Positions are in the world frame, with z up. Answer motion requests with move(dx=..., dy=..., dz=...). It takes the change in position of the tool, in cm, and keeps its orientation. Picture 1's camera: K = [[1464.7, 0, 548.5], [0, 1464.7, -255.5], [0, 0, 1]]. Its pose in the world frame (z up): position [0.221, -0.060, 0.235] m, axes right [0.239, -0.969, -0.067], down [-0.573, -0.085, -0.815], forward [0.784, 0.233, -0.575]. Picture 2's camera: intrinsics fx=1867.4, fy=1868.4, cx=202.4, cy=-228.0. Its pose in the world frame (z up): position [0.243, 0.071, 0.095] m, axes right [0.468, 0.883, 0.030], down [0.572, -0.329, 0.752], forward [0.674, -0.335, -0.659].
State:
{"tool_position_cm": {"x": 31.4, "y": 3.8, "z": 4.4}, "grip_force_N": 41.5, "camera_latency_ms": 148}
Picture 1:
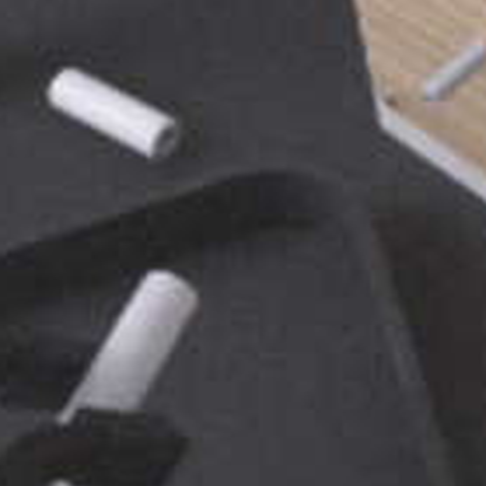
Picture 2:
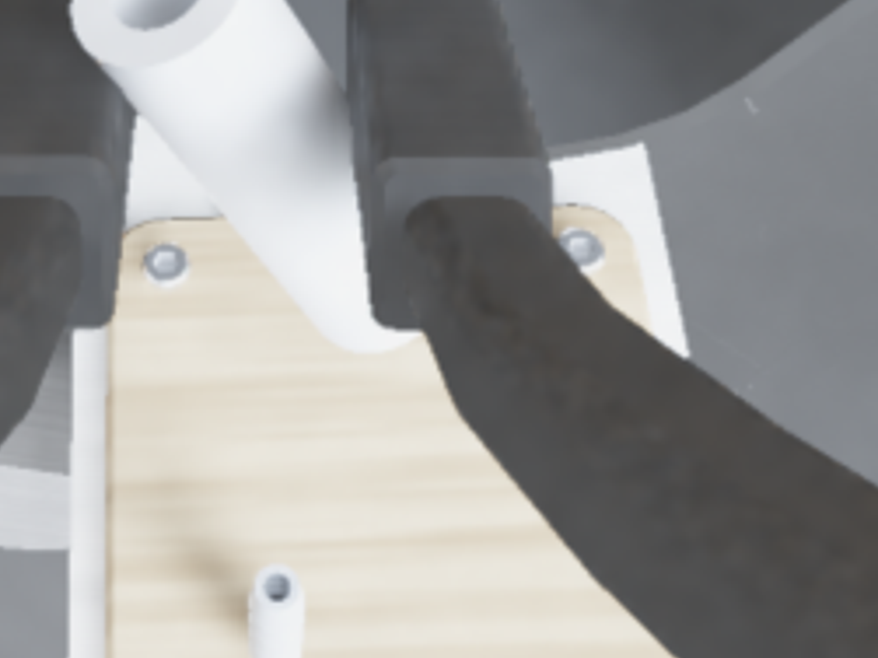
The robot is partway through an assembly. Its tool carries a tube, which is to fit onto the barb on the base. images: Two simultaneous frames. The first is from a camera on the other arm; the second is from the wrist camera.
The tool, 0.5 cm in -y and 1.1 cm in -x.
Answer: move(dx=-1.1, dy=-0.5, dz=0.0)

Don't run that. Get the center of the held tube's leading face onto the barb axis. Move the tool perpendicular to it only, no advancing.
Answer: move(dx=-0.2, dy=-0.4, dz=0.0)
